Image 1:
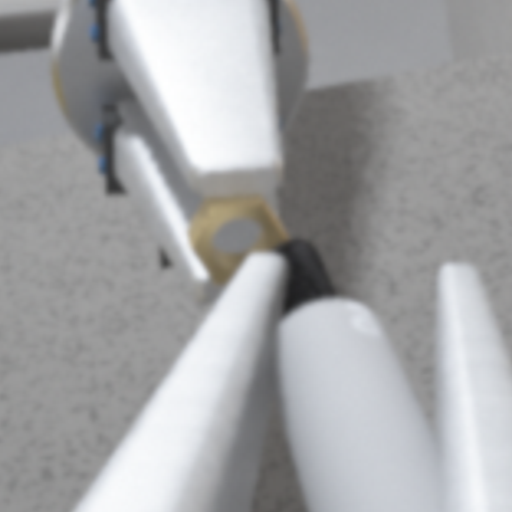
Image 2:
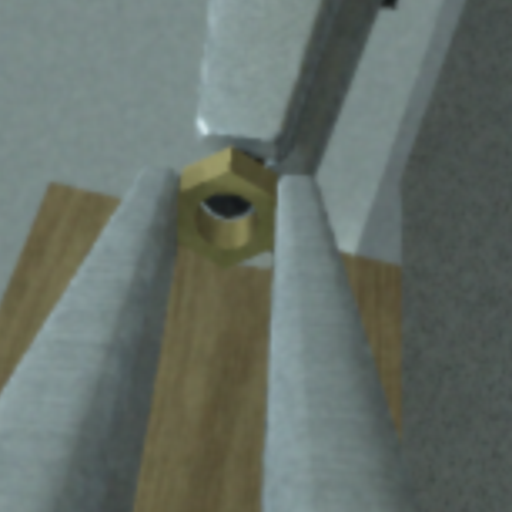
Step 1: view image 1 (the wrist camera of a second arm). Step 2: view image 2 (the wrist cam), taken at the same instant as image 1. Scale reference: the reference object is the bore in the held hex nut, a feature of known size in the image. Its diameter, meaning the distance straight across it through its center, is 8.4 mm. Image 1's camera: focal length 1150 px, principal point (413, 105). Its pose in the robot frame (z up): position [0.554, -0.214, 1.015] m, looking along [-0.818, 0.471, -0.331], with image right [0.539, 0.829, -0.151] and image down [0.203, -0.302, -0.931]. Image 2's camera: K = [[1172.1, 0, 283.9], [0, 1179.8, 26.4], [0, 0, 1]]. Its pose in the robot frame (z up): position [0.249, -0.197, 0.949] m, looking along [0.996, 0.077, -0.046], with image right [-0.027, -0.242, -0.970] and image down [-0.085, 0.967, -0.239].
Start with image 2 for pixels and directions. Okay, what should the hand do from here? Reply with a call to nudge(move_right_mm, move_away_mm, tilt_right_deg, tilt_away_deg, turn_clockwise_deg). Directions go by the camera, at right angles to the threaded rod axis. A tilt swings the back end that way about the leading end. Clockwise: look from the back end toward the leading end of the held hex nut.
nudge(-0.3, 6.4, -7, 0, 0)
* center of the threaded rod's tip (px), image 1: (292, 261)
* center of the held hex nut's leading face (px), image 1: (239, 244)
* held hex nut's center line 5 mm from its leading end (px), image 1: (235, 232)
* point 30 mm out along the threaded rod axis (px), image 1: (258, 172)
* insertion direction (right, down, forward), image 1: [0.28, 0.37, -0.89]
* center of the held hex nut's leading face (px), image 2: (229, 194)
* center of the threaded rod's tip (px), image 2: (226, 195)
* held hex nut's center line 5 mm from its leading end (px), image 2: (227, 213)
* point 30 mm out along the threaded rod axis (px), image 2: (181, 314)
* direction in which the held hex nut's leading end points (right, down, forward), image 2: [0.02, -0.38, 0.92]
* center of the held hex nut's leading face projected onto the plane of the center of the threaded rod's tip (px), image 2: (242, 159)
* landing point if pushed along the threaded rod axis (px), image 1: (249, 278)

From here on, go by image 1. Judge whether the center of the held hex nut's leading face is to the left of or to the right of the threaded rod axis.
left
